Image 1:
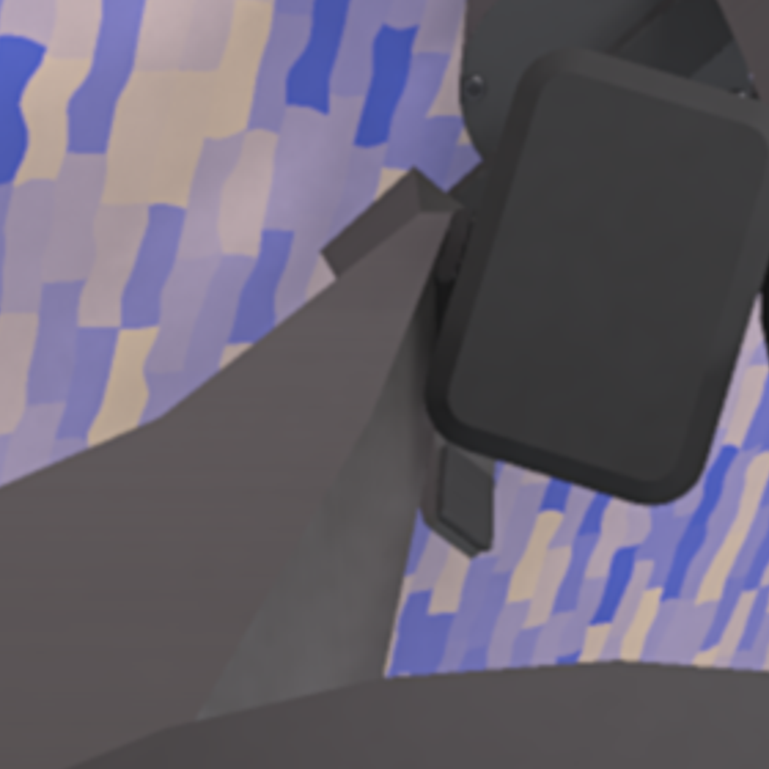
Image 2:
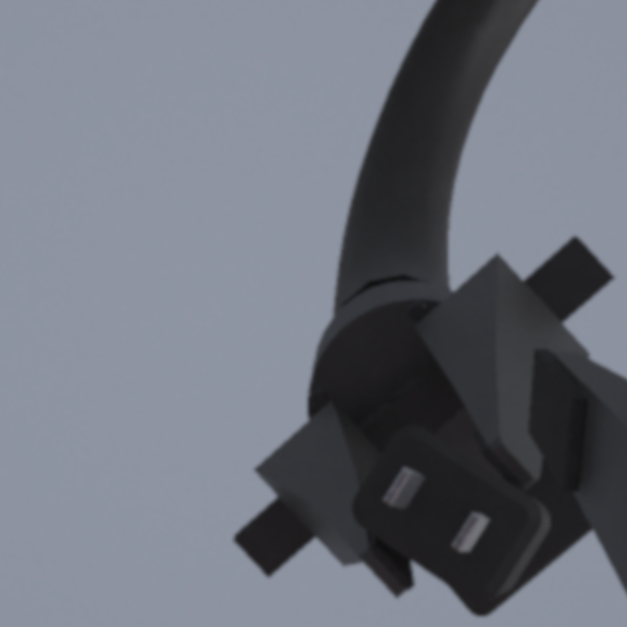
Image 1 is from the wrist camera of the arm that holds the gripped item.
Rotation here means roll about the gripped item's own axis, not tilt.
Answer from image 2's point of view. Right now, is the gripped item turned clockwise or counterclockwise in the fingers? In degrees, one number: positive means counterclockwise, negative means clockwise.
+17
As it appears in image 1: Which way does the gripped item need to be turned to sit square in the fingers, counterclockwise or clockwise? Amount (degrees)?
Counterclockwise, 17°
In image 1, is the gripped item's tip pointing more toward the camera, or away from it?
Away
